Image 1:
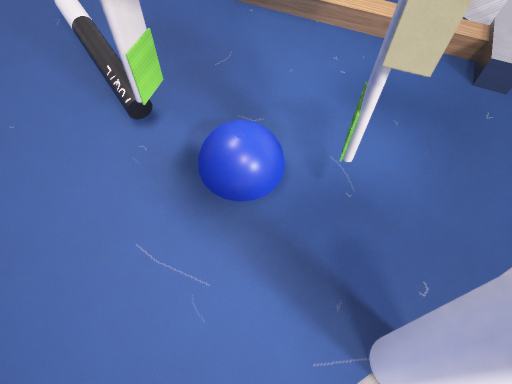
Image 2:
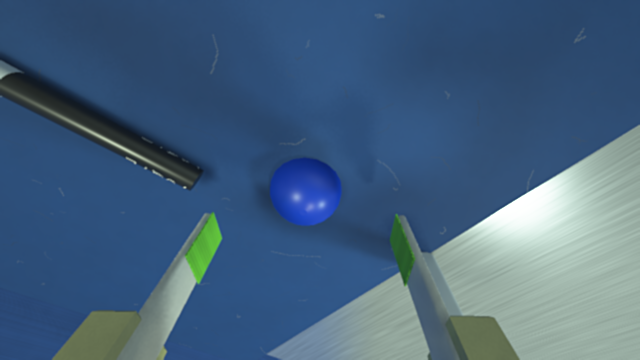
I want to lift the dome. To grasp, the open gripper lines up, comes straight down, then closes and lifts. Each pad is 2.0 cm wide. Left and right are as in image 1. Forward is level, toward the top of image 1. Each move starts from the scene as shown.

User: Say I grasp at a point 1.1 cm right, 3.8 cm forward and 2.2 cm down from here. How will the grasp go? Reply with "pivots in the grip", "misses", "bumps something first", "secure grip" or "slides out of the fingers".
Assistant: misses

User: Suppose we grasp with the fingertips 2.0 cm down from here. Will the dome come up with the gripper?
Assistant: No
